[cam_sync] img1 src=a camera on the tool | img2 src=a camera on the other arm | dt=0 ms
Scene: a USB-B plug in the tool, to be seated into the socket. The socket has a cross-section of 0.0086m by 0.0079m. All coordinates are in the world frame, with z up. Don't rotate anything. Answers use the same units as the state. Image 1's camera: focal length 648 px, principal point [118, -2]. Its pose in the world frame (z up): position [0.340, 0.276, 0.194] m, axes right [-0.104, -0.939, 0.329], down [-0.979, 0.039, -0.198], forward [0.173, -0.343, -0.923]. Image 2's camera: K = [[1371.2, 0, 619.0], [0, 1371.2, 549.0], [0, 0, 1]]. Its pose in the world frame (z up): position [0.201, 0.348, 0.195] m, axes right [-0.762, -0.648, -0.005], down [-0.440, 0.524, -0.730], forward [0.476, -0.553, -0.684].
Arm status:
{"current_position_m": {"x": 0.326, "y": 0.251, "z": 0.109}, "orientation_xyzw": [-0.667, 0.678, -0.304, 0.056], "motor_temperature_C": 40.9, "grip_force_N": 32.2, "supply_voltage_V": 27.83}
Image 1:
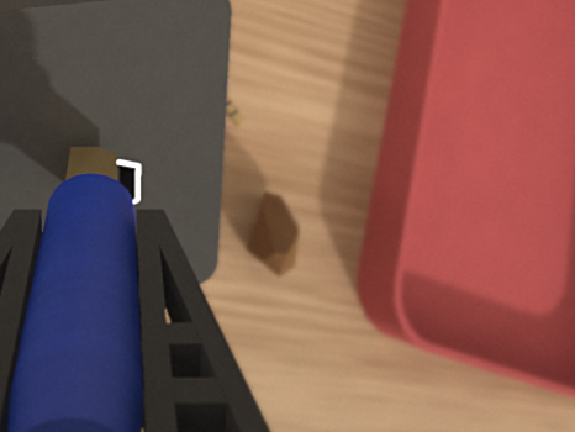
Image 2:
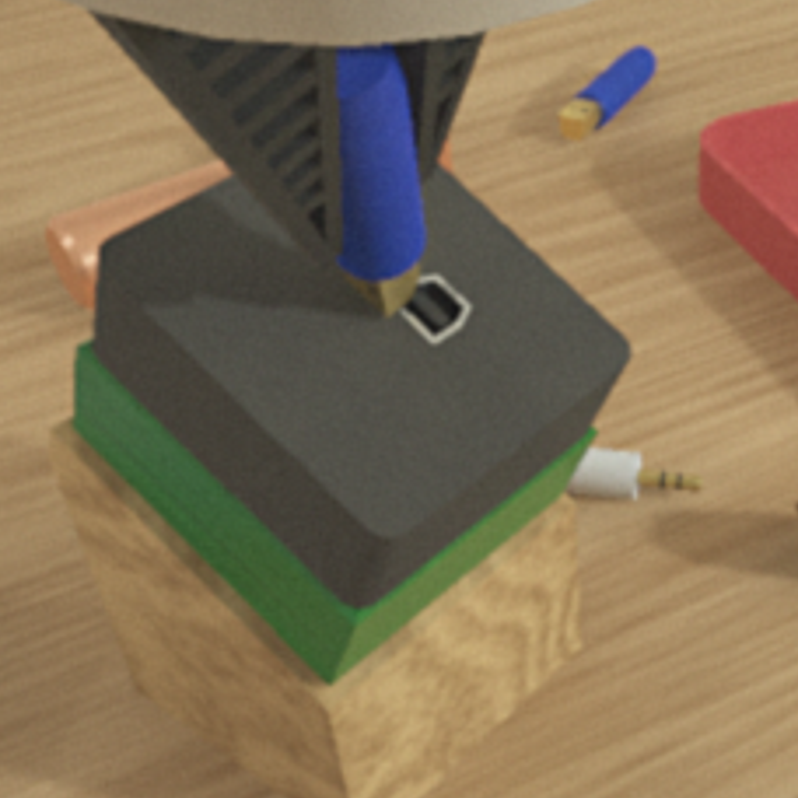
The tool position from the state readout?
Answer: {"x": 0.326, "y": 0.251, "z": 0.109}

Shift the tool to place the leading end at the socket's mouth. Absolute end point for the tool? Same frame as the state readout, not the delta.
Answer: {"x": 0.322, "y": 0.247, "z": 0.105}
